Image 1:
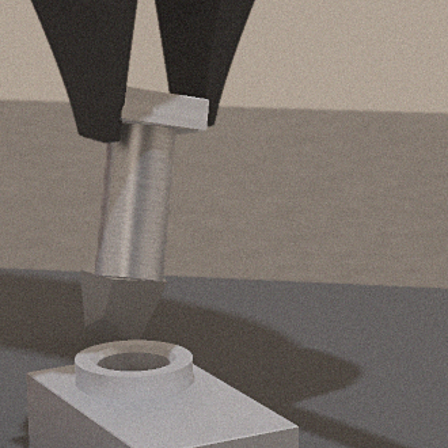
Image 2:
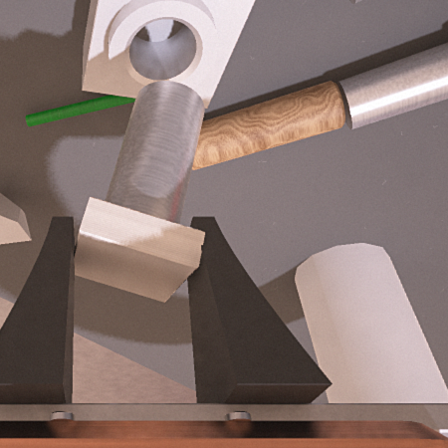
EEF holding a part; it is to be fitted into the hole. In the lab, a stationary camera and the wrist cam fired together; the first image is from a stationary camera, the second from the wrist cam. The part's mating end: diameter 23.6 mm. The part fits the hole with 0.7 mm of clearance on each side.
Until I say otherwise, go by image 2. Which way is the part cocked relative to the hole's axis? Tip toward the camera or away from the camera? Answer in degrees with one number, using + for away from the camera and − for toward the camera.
-6
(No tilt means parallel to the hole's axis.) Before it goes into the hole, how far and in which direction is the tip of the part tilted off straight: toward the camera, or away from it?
6° toward the camera
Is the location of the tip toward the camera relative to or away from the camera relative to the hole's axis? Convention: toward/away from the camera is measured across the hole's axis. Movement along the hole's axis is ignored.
away
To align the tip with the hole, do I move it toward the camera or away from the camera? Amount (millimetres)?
1.8 mm toward
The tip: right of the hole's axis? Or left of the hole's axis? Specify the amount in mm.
0.4 mm left
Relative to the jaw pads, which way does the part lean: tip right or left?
right
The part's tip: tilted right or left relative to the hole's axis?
right
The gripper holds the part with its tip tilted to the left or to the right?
The tip is tilted to the right.
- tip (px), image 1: [128, 278]
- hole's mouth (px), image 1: [133, 358]
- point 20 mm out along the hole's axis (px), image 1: [132, 301]
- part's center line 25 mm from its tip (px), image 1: [135, 204]
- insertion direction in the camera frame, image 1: [0.01, 0.96, 0.29]
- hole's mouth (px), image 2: [163, 54]
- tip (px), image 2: [169, 107]
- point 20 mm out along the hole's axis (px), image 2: [167, 87]
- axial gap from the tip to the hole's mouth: 28.0 mm
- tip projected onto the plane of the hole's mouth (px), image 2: [162, 59]
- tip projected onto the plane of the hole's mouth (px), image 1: [130, 356]
